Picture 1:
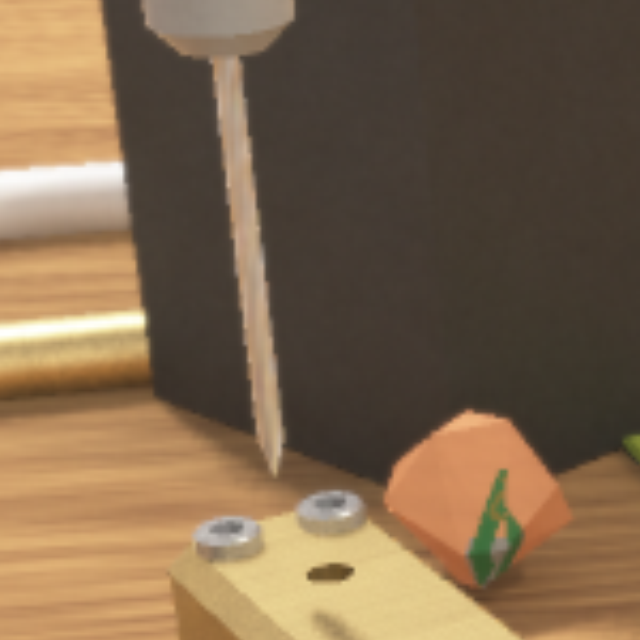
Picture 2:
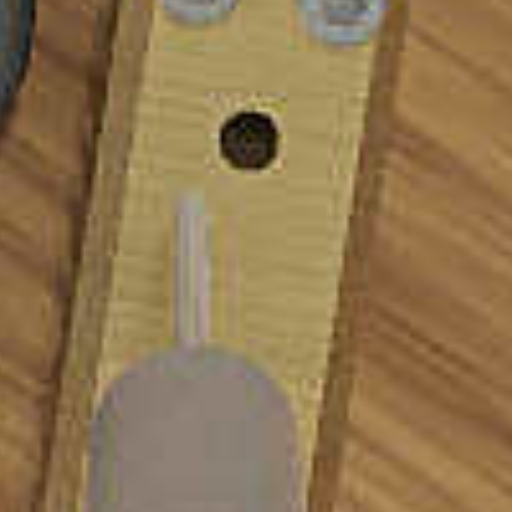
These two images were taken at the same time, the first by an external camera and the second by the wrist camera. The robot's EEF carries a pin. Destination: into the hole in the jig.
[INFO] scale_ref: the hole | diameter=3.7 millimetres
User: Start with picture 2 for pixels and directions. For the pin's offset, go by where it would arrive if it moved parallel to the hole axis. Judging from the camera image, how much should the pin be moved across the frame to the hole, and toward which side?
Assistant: 3.6 mm toward the right
